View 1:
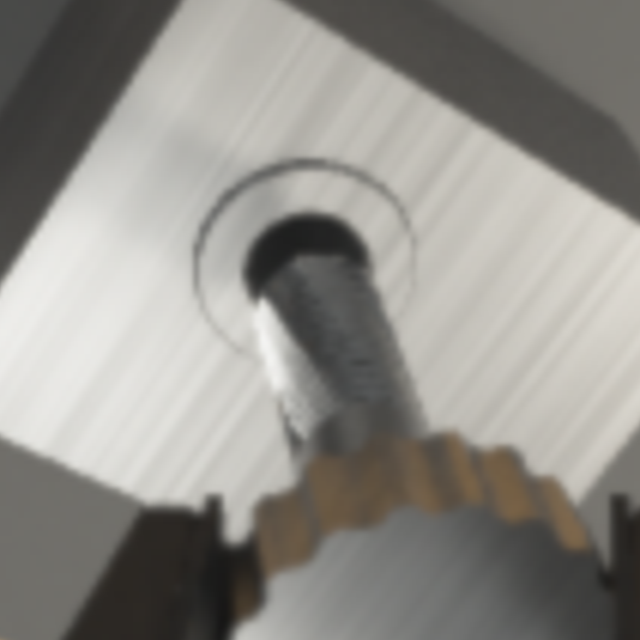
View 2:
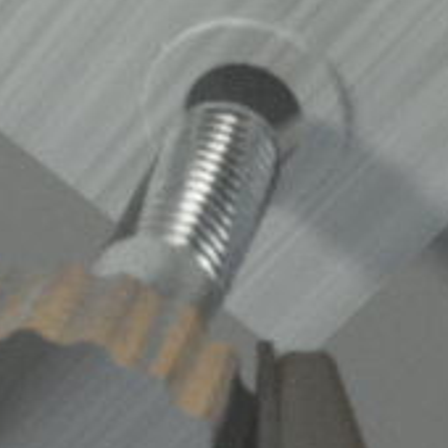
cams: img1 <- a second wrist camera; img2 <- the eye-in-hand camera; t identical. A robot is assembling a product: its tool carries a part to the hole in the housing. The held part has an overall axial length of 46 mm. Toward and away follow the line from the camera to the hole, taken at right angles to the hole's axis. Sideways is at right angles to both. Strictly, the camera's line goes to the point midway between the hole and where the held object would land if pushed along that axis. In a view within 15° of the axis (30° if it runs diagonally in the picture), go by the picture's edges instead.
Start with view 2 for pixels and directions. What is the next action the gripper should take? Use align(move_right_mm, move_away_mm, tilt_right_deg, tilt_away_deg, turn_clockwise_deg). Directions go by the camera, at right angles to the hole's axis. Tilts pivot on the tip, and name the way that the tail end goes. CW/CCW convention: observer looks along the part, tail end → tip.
align(0.0, 0.0, 0, 0, 0)

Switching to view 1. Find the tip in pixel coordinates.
(319, 310)

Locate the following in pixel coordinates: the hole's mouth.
(308, 271)

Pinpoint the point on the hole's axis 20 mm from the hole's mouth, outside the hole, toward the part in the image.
(346, 397)

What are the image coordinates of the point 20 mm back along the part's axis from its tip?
(360, 445)

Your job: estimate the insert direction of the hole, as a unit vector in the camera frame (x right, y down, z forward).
[-0.24, -0.55, 0.80]

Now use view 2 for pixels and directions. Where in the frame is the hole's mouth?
(243, 119)

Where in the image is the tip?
(225, 154)

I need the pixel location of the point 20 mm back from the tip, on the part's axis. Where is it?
(161, 279)

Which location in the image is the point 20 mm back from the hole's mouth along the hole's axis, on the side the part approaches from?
(184, 235)

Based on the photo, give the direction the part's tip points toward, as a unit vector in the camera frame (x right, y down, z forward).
[0.24, -0.55, 0.80]

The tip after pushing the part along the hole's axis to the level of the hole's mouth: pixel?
(243, 119)

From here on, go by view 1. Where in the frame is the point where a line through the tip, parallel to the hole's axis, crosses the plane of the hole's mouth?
(307, 272)
